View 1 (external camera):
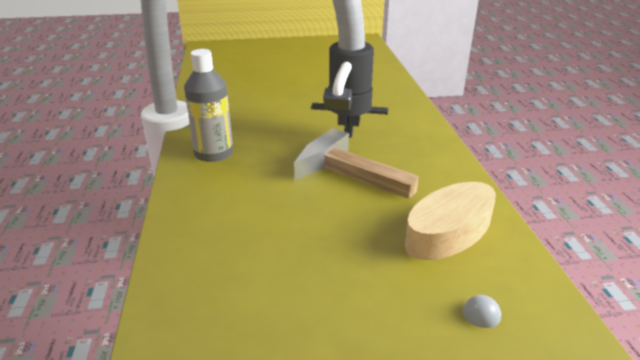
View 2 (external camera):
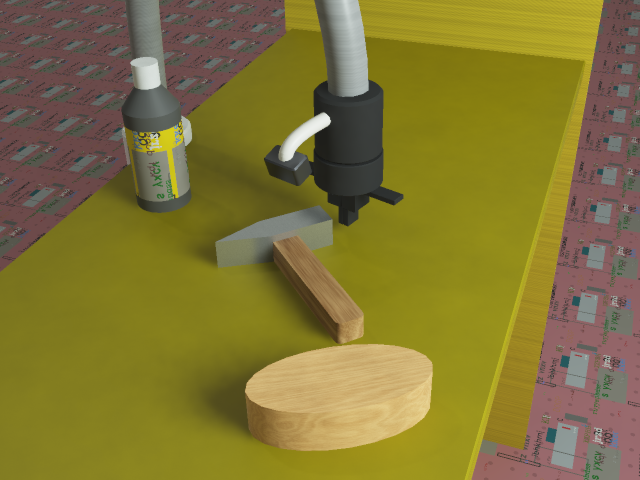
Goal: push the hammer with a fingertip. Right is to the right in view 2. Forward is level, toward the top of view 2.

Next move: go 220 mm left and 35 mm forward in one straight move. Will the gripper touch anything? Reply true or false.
true
